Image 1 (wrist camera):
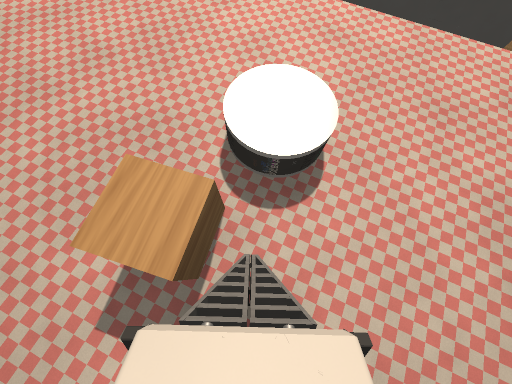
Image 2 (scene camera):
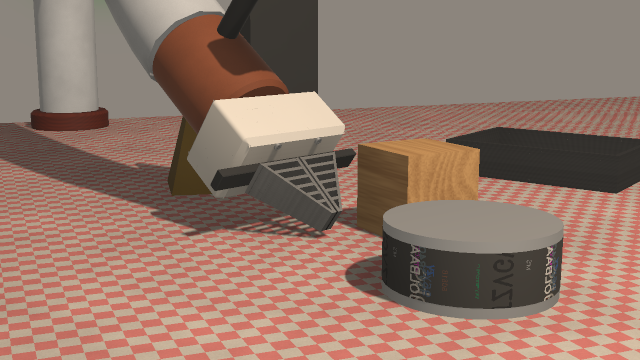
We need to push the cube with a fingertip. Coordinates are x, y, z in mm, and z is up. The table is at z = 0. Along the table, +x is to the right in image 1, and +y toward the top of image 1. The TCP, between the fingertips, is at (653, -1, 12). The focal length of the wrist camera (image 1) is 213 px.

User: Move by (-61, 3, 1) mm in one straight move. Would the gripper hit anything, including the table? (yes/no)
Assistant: yes

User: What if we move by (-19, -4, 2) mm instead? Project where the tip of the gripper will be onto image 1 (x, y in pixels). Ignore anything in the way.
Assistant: (220, 268)

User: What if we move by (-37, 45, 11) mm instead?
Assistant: (196, 190)
